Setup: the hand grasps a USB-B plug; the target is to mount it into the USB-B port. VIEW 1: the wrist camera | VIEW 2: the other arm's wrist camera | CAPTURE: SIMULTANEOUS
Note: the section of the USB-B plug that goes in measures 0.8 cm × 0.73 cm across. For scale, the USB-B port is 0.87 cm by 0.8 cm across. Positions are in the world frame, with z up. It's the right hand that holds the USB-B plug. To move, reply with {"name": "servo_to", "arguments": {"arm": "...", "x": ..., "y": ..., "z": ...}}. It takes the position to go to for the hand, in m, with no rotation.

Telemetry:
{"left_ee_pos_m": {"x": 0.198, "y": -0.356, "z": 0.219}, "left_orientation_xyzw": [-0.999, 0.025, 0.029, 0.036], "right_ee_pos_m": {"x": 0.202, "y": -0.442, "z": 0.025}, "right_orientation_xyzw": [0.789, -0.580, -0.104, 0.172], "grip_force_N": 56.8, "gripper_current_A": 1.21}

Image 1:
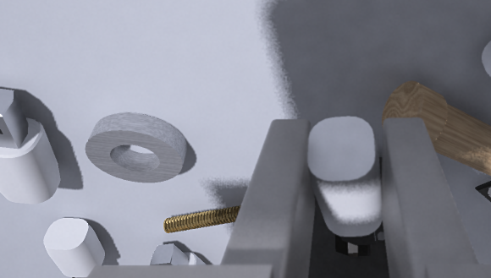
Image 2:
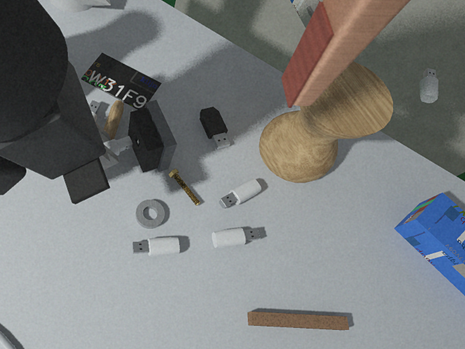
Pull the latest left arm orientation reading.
[-0.999, 0.025, 0.029, 0.036]
